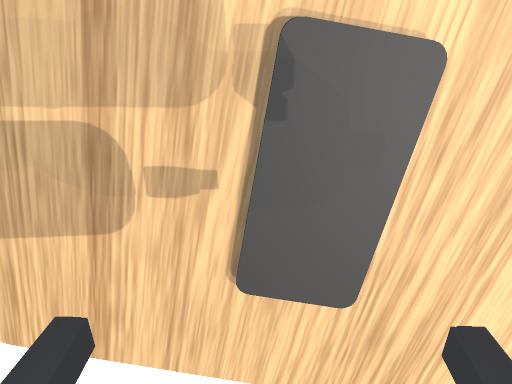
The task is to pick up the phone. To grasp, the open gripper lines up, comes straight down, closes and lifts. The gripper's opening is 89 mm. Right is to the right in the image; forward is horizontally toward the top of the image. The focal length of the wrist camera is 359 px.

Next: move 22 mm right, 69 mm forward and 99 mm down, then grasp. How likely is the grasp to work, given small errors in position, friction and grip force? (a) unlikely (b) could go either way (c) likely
a
